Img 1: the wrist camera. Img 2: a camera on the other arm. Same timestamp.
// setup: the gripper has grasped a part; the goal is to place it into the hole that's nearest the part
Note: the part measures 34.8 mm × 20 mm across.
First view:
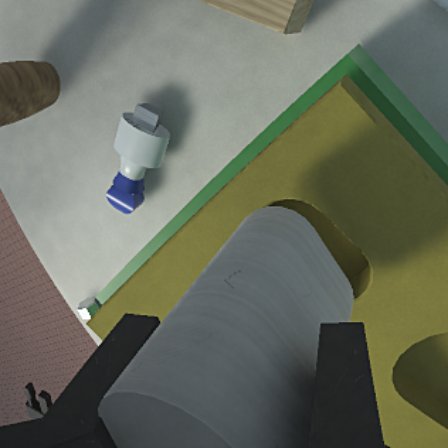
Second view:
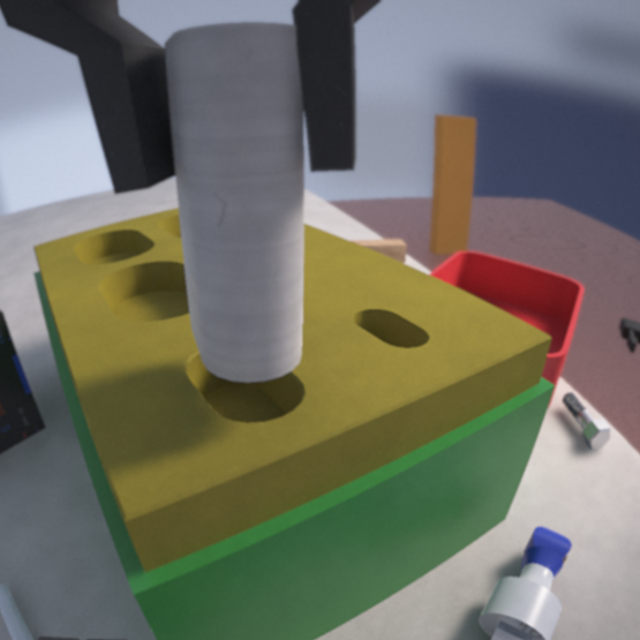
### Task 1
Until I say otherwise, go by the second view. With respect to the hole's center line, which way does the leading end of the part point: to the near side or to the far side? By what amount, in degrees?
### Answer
2° to the far side

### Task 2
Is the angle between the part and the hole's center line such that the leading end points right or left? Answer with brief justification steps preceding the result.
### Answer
Leading end at (242, 336)
50 mm back along its center line: (230, 93)
If it were straight, that would be at (218, 94)
The difference has a component of 12.1 px right
At about 5.74 px/mm, that's 12.1 / 5.74 = 2.1 mm
Its rear end leans asin(2.1 / 50) = 2° that way, so its leading end points left
Final answer: Left

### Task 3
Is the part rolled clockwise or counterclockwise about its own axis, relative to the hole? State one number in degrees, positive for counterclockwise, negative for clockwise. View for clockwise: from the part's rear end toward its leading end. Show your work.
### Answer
Across its leading end, its midline runs from (196, 343) to (287, 329)
Matched to the hole, that would run from (199, 348) to (283, 325)
So it's rolled about 13° clockwise
Final answer: -13

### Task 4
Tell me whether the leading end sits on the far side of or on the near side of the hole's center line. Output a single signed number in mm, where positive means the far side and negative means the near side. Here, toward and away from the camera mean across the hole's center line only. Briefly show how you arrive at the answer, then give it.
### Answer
The second view: leading end at (242, 336), hole at (241, 376)
The first view: leading end at (295, 270), hole at (312, 255)
Let g be the gap along the axis, d the offset away from the second view's camera, and s the offset to the right in the second view
s ≈ 1.3 mm
In the second view it looks 8.6 mm out along the axis: 0.84 g + 0.54 d = 8.6
In the first view it looks -2.9 mm across the axis (right is positive): 0.58 d - 0.82 s = -2.9
Solving: g = 12.3 mm, d = -3.2 mm
Final answer: -3.2

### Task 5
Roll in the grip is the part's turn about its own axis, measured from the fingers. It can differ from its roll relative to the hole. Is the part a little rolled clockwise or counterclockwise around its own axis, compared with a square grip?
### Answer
Counterclockwise
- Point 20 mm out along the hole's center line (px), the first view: (300, 297)
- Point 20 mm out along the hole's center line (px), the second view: (232, 298)
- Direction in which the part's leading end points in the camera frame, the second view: [0.04, 0.78, 0.63]
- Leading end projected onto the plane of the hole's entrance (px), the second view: (247, 383)
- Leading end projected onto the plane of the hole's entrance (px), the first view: (303, 247)
